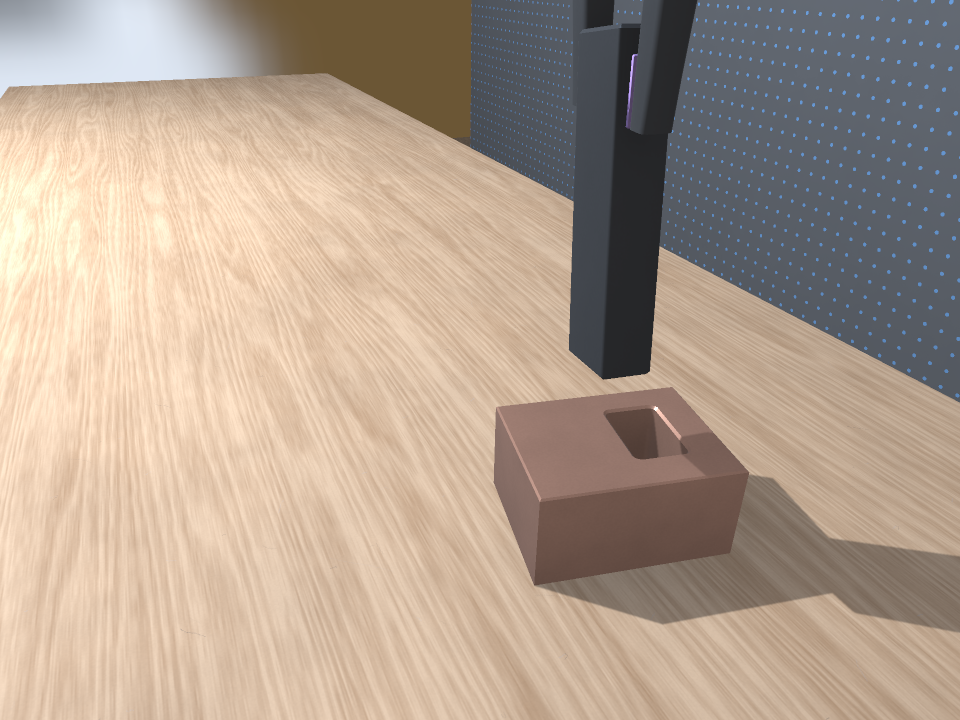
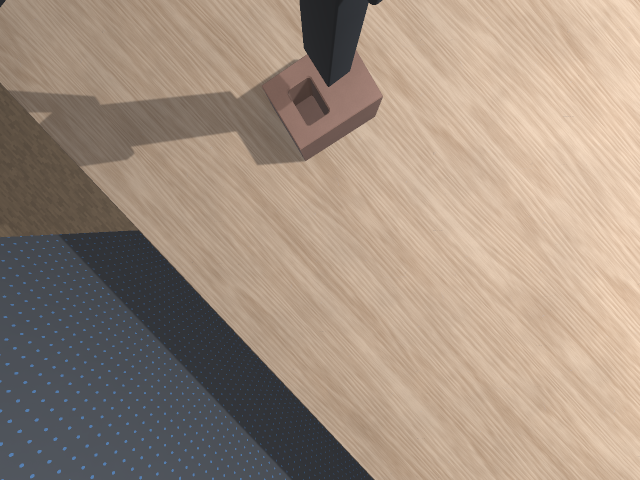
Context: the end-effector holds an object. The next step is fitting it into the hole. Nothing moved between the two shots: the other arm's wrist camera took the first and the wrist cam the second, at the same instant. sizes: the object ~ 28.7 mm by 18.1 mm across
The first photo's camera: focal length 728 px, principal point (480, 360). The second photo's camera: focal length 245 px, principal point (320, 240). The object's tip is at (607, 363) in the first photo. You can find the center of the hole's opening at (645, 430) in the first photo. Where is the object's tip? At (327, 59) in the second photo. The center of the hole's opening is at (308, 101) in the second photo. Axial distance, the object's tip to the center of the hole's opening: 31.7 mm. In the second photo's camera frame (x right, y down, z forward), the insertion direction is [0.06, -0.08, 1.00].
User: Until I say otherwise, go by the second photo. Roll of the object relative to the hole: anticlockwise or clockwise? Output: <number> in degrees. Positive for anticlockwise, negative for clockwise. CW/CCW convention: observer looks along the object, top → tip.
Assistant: 3
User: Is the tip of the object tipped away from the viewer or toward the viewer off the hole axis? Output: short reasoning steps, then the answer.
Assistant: If it were straight, the object would be seen about 32° from end-on
It's seen about 25° from end-on
Its top leans 32 - 25 = 7° toward the viewer, so its tip points away from the viewer
So: away
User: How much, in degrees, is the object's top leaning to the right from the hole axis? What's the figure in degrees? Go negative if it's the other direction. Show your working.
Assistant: Tip at (327, 59)
30 mm back along its center line: (329, 30)
If it were straight, that would be at (325, 23)
The difference has a component of 3.0 px to the right
At about 1.9 px/mm, that's 3.0 / 1.9 = 1.6 mm
Its top leans asin(1.6 / 30) = 3° that way, so its tip points to the left
So: 3
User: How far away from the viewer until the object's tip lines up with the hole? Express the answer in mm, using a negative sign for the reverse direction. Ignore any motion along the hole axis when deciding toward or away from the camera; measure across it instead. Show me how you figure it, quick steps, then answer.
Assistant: The second photo: tip at (327, 59), hole at (308, 101)
The first photo: tip at (607, 363), hole at (645, 430)
Let g be the gap along the axis, d the offset away from the second photo's camera, and s the offset to the right in the second photo
s ≈ 17.0 mm
In the second photo it looks 20.0 mm out along the axis: 0.43 g + 0.9 d - 0.08 s = 20.0
In the first photo it looks 21.2 mm out along the axis: 0.84 g - 0.54 d - 0.04 s = 21.2
Solving: g = 31.6 mm, d = 8.6 mm
So: -8.6
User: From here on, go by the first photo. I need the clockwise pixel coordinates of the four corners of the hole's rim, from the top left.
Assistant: (603, 411), (653, 405), (690, 451), (636, 458)
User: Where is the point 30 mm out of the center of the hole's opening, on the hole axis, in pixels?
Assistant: (655, 360)
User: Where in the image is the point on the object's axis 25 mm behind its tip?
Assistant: (611, 294)
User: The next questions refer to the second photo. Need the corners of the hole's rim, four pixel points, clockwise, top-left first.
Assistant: (286, 91), (309, 75), (330, 111), (307, 125)
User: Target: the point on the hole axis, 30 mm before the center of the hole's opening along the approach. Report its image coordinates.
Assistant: (303, 79)
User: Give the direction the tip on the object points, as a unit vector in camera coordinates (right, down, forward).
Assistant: [-0.01, -0.19, 0.98]
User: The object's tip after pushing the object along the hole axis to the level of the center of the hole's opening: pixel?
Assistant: (328, 86)
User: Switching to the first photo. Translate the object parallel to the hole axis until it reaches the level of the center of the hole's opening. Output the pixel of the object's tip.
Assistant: (599, 437)
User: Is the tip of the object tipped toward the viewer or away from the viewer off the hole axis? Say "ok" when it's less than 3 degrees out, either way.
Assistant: toward
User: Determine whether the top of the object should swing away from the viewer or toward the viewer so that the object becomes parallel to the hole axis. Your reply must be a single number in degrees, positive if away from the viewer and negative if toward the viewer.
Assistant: -7
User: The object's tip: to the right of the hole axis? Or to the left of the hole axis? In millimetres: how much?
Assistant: 16.5 mm left
